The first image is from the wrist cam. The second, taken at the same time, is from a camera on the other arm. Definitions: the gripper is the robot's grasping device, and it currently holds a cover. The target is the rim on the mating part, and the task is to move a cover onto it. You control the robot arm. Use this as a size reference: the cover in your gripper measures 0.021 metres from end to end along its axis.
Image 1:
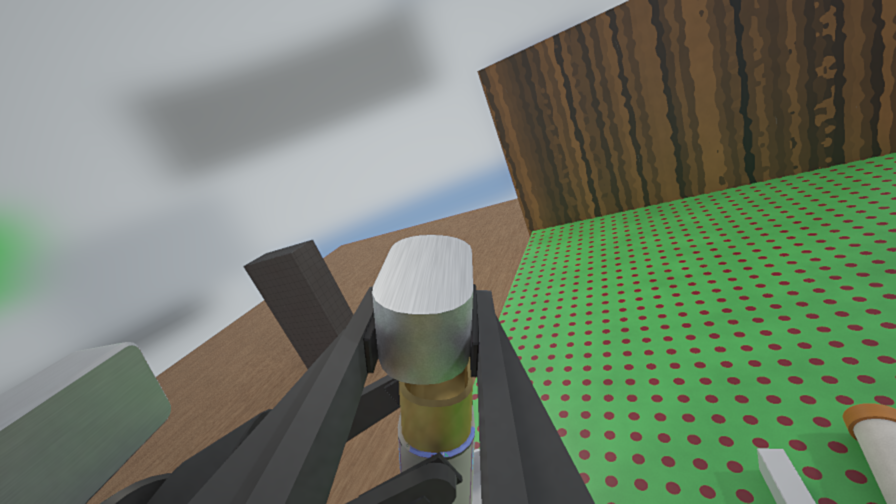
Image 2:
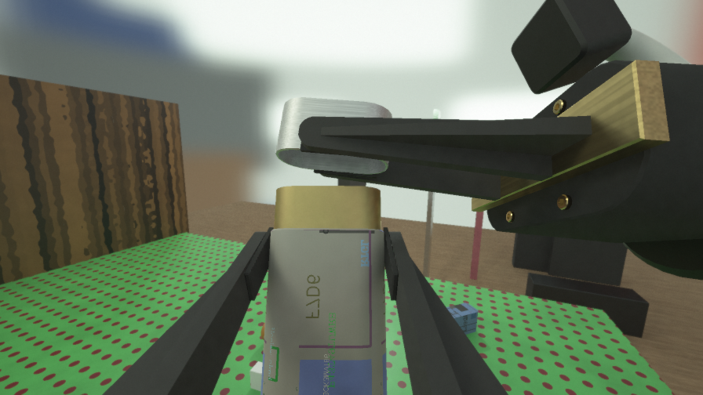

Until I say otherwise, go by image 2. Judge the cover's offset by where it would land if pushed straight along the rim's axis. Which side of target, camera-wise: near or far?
Near.
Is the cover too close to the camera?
Yes.
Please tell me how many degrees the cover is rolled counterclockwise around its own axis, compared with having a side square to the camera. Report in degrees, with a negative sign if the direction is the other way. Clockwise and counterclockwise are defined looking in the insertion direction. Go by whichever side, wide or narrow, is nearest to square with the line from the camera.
-9.2
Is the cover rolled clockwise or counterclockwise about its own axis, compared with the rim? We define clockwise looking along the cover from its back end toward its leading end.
clockwise
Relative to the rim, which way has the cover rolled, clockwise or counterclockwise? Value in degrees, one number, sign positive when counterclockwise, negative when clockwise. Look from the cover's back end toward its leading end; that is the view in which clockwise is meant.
-2.4
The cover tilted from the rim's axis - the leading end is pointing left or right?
left
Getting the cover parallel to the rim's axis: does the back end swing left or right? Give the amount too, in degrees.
left, 6.0°
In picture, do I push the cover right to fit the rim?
No
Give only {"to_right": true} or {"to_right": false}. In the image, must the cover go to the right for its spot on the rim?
{"to_right": false}
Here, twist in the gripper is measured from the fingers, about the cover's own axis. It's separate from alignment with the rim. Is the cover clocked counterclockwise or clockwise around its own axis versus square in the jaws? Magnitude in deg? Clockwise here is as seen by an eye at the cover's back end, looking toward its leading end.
counterclockwise, 0.1°
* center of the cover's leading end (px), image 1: x=428, y=327
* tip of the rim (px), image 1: x=437, y=358
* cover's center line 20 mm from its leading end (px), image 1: x=427, y=270
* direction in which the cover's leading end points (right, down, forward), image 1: [-0.01, 0.91, 0.42]
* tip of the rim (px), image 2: x=329, y=192
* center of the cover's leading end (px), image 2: x=331, y=162
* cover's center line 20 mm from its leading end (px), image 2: x=337, y=118
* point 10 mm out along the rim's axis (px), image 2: x=329, y=168
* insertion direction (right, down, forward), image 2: [-0.01, 0.98, -0.20]
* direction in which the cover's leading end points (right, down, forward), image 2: [-0.11, 0.97, -0.20]
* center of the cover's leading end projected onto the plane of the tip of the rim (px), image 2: x=331, y=190
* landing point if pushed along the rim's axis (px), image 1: x=429, y=360
